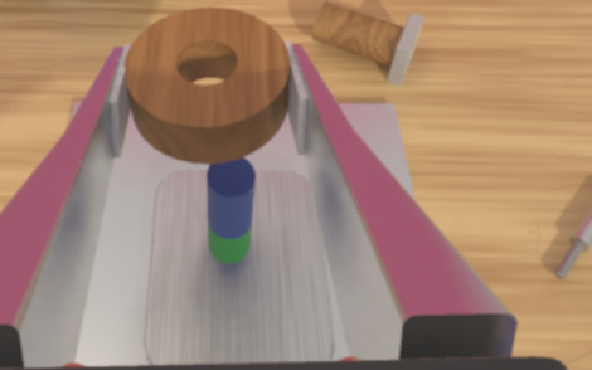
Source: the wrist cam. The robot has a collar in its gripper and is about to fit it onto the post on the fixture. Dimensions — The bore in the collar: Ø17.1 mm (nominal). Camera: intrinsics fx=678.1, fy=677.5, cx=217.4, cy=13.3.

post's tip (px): (231, 175)
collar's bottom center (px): (209, 99)
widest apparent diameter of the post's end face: 49 px
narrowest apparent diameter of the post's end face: 43 px
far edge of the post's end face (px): (231, 154)
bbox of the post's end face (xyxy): [206, 154, 255, 197]
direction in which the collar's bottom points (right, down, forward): [0.04, 0.75, 0.66]
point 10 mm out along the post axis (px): (231, 158)
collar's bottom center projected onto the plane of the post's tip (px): (210, 164)
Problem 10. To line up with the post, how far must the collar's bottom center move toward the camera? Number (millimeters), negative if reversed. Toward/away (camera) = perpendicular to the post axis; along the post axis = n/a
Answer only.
3.8
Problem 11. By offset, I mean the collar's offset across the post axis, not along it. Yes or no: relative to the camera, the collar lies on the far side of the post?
Yes
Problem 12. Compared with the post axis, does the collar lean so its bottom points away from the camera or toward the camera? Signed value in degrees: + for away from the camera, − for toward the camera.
-4.1
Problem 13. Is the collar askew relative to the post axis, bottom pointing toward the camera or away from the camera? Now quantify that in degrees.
4.1° toward
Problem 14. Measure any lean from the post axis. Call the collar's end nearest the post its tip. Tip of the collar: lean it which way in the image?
Left
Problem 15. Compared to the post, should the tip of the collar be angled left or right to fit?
Left.
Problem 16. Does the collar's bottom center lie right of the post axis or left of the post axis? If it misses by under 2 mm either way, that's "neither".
left
